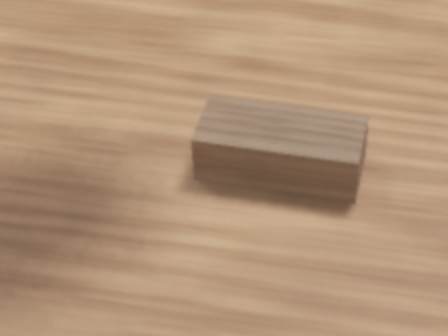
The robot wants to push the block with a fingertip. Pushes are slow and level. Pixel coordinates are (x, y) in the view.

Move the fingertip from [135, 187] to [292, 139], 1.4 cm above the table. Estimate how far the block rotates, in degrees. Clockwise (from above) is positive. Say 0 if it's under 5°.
29
